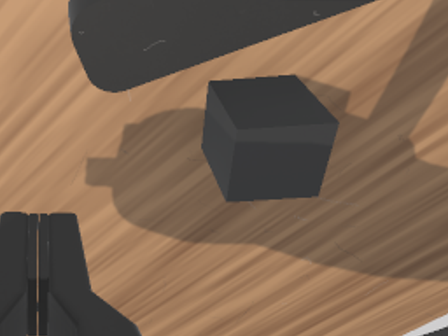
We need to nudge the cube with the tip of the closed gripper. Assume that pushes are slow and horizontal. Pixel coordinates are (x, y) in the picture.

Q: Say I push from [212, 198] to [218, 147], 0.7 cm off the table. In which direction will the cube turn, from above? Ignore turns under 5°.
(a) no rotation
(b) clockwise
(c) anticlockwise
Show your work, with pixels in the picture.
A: In the picture, it goes mostly up.
The center of mass is at [261, 136]. Projected to the push's height, it's at [252, 123].
The push's line passes left of the center of mass.
Pushing up, left of the center of mass, turns it clockwise.
Answer: b
